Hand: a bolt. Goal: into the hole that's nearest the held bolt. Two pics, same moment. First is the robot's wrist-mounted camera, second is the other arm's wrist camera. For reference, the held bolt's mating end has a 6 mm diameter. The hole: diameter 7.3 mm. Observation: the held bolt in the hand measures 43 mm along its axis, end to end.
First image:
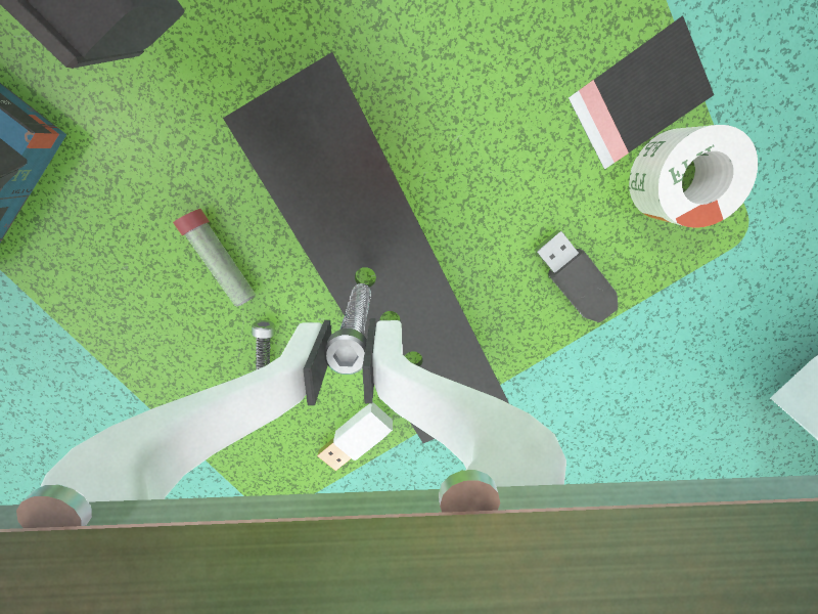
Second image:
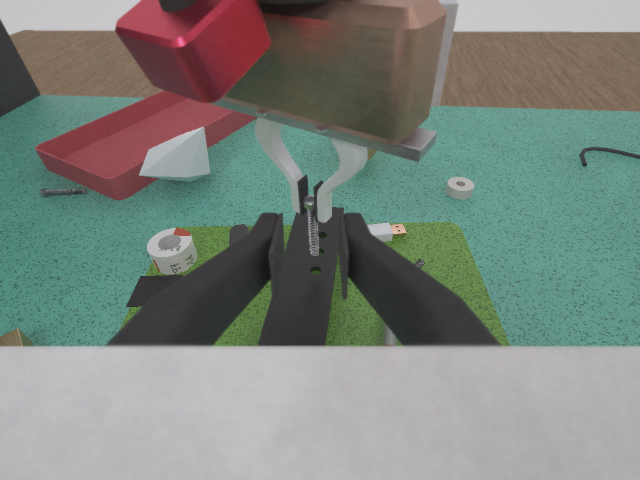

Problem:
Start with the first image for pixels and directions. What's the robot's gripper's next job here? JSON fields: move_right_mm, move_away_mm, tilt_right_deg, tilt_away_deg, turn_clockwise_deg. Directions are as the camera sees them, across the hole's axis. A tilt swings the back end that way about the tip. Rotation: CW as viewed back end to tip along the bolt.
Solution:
{"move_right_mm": 0.0, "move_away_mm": 0.0, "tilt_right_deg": 0, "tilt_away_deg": 0, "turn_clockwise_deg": 0}
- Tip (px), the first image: (361, 292)
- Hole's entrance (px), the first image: (365, 277)
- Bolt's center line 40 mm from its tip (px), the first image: (347, 349)
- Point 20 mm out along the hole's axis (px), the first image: (360, 296)
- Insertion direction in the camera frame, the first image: [-0.03, -0.34, 0.94]
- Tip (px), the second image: (314, 253)
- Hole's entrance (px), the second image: (315, 270)
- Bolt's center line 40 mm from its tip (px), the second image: (311, 203)
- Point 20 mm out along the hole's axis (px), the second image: (314, 248)
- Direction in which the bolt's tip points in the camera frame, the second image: [0.03, 0.74, 0.67]
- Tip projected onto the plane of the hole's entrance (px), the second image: (315, 270)
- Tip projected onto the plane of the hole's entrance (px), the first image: (365, 277)
